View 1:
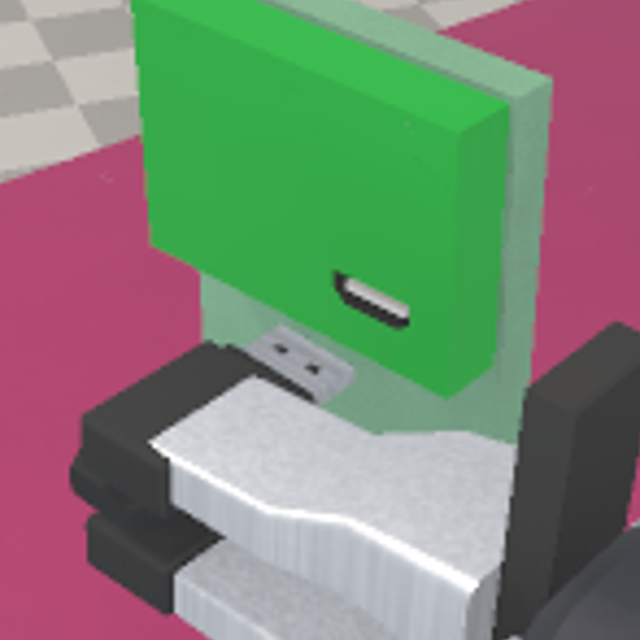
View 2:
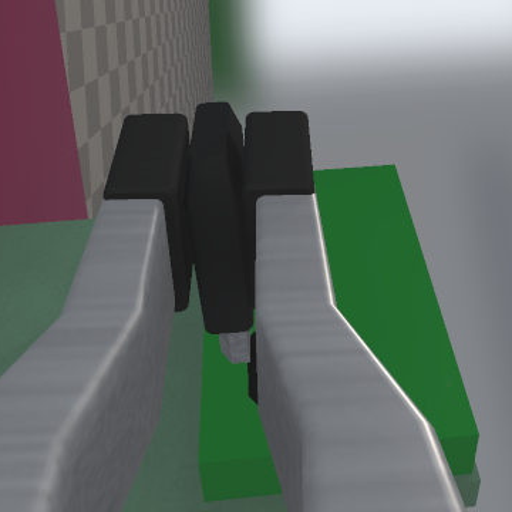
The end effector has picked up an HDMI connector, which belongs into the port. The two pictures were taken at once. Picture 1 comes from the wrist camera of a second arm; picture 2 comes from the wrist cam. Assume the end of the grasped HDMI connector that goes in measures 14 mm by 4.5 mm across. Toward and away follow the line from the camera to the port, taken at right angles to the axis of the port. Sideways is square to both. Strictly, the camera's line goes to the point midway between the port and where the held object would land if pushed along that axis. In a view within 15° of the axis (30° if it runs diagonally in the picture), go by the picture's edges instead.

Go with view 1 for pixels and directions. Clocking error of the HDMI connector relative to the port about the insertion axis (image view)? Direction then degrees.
CW 2 deg

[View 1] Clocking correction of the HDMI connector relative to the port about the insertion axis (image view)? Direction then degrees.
CCW 2 deg

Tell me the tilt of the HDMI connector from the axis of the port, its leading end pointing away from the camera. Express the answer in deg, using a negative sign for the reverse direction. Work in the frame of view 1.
-2

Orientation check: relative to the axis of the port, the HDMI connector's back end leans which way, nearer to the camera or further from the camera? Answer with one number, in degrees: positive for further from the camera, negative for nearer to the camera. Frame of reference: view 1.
2

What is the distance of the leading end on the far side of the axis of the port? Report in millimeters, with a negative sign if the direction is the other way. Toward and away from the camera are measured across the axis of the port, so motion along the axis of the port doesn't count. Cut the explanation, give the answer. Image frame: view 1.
2.7

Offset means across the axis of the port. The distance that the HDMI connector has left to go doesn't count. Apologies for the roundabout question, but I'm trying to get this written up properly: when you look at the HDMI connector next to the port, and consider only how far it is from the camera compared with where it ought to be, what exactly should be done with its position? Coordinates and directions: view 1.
Move it closer to the camera
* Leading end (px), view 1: [318, 357]
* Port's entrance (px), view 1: [371, 302]
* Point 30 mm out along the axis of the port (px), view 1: [221, 398]
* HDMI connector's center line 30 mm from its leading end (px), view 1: [157, 463]
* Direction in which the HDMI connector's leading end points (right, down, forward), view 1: [0.65, -0.45, 0.61]
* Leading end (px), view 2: [237, 324]
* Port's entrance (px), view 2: [262, 365]
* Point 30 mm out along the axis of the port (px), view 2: [253, 238]
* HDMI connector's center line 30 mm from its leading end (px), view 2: [217, 181]
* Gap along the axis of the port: 11.1 mm
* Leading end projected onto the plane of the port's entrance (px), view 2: [241, 366]
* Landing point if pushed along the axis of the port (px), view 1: [370, 323]

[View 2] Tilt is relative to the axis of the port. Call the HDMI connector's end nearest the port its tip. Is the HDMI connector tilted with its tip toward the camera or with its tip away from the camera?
It's tilted 2° with its tip toward the camera.
